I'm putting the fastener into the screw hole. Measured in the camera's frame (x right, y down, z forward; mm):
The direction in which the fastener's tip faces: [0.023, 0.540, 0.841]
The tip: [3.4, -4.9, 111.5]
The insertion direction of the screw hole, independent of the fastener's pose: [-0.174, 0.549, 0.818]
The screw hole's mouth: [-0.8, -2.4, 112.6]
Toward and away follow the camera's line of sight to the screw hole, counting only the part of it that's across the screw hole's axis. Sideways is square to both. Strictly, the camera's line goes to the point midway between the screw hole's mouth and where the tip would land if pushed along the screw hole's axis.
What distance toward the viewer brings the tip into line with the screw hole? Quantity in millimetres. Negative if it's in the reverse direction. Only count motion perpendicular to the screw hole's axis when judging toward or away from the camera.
2
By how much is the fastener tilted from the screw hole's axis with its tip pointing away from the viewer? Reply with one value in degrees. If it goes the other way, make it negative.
4
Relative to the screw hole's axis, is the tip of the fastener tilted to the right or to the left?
right
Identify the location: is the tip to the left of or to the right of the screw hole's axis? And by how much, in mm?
right, 3 mm
